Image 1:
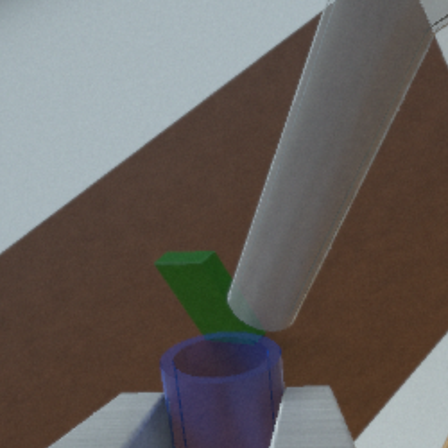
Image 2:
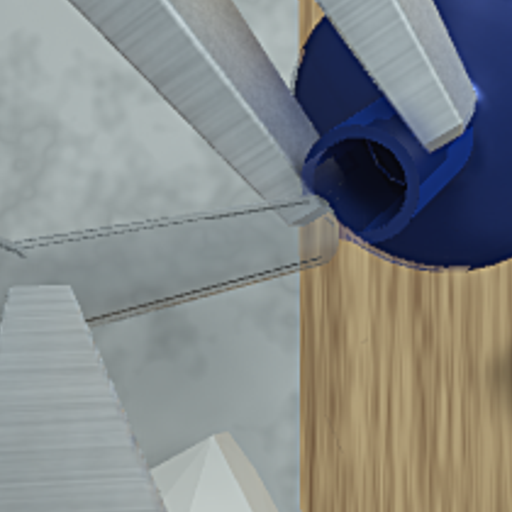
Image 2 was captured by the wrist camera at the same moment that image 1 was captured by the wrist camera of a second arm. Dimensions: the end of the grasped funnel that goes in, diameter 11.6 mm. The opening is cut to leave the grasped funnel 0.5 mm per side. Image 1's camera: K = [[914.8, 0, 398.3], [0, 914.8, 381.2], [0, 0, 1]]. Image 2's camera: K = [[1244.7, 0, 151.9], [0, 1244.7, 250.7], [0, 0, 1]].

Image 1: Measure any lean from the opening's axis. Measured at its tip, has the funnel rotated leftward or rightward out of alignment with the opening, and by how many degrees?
Leftward, 20°

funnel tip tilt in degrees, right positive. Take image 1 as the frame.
-20

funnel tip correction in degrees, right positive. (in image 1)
20

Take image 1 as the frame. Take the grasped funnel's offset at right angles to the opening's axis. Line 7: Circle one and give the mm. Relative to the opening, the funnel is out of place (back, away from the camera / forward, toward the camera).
Back, away from the camera, 0.9 mm

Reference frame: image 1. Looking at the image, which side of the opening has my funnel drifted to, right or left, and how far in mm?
Right, 6.0 mm

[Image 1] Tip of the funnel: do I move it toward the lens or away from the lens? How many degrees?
Toward the lens, 22°

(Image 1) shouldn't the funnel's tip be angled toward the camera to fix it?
yes
